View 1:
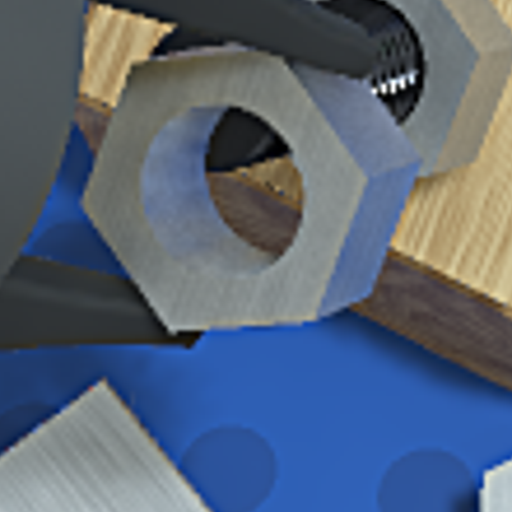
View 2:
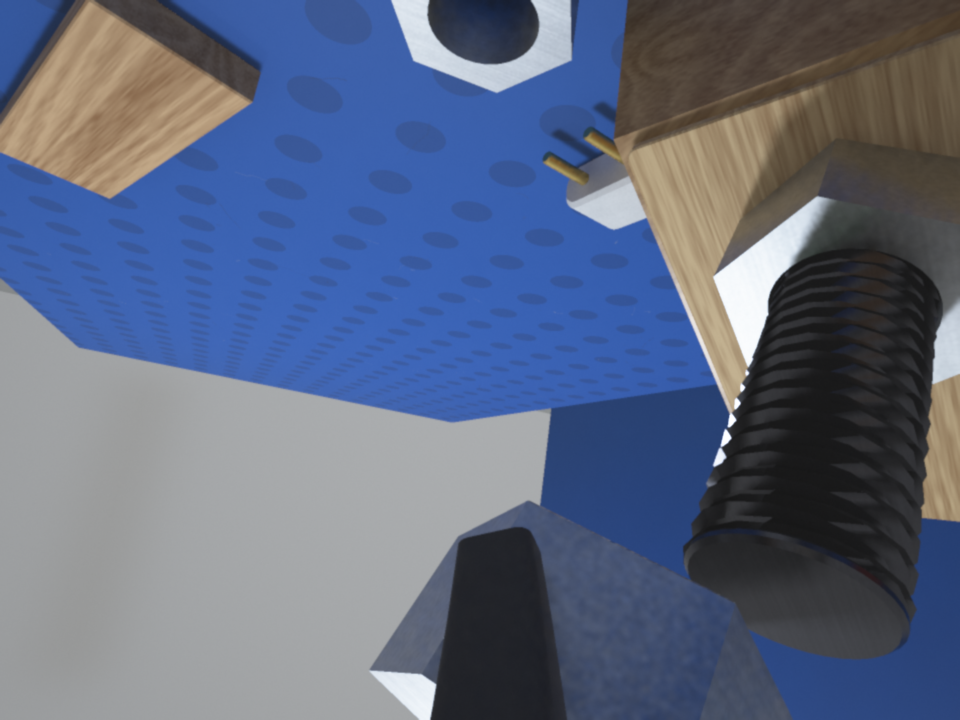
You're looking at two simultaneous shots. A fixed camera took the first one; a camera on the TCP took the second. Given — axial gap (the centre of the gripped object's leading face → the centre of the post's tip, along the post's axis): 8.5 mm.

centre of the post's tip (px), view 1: (208, 95)
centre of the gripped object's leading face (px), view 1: (283, 171)
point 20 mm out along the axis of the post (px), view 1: (145, 107)
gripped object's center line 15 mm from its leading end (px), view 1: (238, 186)
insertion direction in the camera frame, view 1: [0.27, -0.13, 0.95]
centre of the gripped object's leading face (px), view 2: (606, 615)
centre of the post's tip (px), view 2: (784, 602)
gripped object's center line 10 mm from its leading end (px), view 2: (572, 691)
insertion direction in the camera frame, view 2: [0.50, -0.66, 0.57]
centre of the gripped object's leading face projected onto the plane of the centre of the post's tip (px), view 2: (630, 558)
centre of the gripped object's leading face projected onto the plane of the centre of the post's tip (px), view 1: (307, 165)
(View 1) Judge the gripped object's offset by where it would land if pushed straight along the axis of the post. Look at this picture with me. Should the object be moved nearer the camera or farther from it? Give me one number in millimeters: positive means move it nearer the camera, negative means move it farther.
-13 mm
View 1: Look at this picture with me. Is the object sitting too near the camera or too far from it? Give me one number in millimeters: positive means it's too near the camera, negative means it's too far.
+13 mm
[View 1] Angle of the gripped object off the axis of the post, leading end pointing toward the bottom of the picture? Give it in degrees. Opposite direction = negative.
-2
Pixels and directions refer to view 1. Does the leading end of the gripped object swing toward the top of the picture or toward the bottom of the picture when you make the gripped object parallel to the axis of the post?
down
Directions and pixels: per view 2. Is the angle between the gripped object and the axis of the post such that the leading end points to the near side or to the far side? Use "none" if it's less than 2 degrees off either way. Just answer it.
none
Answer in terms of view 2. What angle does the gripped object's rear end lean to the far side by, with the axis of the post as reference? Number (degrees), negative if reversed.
-1
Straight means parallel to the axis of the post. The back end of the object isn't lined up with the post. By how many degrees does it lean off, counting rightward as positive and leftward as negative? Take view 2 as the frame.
-2°
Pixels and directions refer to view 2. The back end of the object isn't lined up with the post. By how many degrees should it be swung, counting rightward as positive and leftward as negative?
+2°
